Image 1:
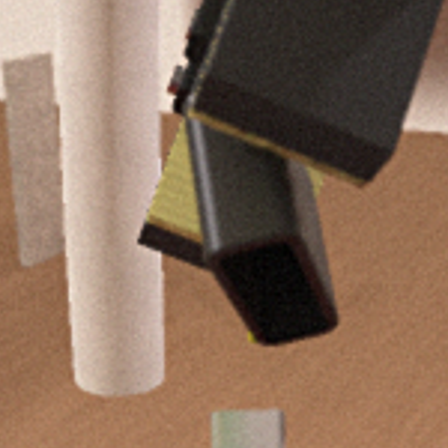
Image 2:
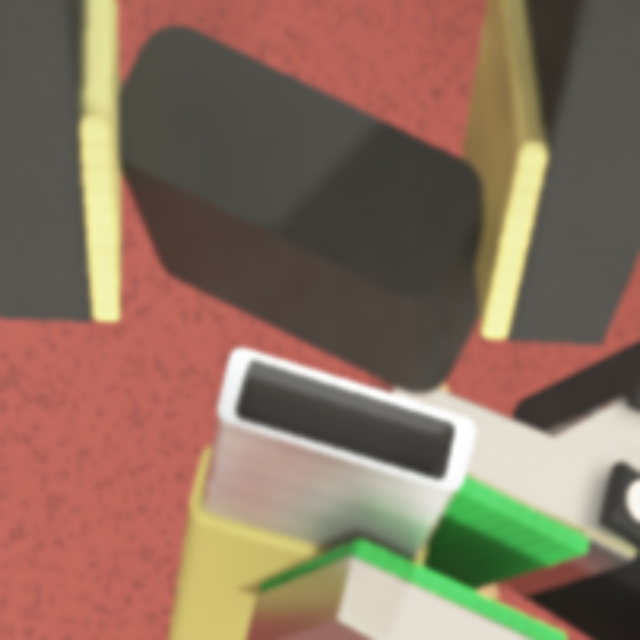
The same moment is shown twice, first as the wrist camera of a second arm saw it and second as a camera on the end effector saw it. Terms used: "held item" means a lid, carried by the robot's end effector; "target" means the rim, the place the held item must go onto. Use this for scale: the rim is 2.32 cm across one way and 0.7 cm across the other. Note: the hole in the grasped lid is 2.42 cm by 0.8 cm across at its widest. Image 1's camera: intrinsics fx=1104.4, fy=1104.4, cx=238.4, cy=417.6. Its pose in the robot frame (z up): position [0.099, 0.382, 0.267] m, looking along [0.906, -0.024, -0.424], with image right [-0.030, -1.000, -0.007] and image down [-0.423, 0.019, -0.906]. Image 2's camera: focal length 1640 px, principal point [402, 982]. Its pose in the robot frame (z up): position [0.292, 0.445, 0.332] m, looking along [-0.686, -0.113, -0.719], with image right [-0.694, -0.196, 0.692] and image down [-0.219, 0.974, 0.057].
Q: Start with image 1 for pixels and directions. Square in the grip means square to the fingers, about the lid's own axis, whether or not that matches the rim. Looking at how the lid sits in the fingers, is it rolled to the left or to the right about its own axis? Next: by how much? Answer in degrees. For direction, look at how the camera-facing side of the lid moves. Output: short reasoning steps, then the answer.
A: Across its leading end, its midline runs from [232, 308] to [323, 285]
Square in the fingers, that would run from [232, 298] to [322, 295]
So it's rolled about 27° to the left
Final answer: Left, 27°
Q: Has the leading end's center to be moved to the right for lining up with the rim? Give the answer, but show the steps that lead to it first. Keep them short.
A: Leading end at [277, 297], rim at [248, 428]
Gap along the axis ≈ 15.7 mm
Pushed straight on, it lands at [282, 435]
Its miss has a component of 33.7 px to the right
Scale that way ≈ 9.33 px/mm
Offset = 33.7 / 9.33 = 3.6 mm
Final answer: No
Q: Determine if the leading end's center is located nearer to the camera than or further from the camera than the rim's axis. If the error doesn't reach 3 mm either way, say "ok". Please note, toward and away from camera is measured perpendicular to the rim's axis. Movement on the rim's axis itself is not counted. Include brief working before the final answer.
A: Image 1: leading end at [277, 297], rim at [248, 428]
Image 2: leading end at [318, 279], rim at [347, 420]
Let g be the gap along the axis, d the offset away from image 1's camera, and s the offset to the right in image 1
s ≈ 3.6 mm
In image 1 it looks 14.6 mm out along the axis: 0.99 g - 0.15 d = 14.6
In image 2 it looks -6.3 mm across the axis (right is positive): -1.0 d - 0.09 s = -6.3
Solving: g = 15.7 mm, d = 6.0 mm
Final answer: Further
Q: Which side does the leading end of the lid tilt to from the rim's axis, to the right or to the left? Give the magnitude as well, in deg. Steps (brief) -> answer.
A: Leading end at [277, 297]
10 mm back along its center line: [264, 220]
If it were straight, that would be at [275, 211]
The difference has a component of 11.0 px to the left
At about 8.75 px/mm, that's 11.0 / 8.75 = 1.3 mm
Its rear end leans asin(1.3 / 10) = 7° that way, so its leading end points to the right
Final answer: Right, 7°
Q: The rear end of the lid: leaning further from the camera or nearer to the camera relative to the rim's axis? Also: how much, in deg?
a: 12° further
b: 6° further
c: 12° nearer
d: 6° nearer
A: a
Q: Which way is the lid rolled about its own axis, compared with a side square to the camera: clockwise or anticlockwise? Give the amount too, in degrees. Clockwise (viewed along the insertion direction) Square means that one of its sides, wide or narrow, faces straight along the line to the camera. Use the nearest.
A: Clockwise, 8°
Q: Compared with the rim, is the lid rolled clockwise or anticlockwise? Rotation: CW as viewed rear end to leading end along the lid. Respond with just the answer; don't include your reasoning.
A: Clockwise
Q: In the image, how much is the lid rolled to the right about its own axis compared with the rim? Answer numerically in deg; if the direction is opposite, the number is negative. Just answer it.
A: -13
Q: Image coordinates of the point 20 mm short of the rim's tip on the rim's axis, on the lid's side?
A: [243, 244]
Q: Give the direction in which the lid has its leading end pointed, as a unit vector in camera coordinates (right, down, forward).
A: [0.14, 0.93, -0.35]
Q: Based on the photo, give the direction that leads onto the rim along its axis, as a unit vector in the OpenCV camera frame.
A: [0.02, 0.99, -0.16]
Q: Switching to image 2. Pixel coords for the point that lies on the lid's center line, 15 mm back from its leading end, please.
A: [300, 190]
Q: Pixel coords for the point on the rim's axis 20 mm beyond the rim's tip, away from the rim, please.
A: [385, 317]
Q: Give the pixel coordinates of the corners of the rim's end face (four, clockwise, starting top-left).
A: [234, 346], [475, 422], [459, 492], [215, 417]
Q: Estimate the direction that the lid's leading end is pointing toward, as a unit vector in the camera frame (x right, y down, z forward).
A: [0.04, 0.00, 1.00]
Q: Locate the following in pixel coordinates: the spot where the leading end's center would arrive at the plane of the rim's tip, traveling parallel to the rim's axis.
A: [295, 363]
